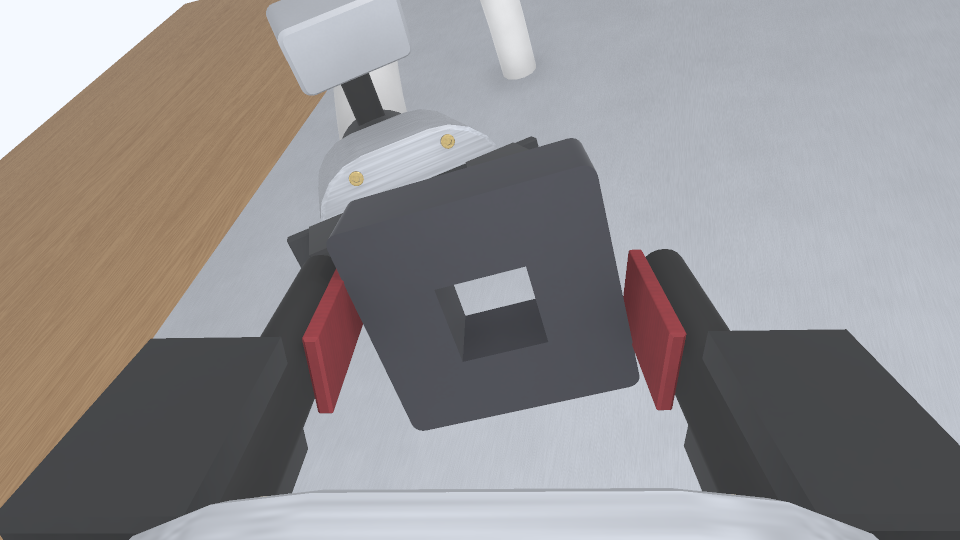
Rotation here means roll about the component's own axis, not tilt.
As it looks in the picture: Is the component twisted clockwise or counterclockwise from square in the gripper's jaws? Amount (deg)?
counterclockwise, 15°
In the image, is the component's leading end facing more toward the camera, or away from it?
away
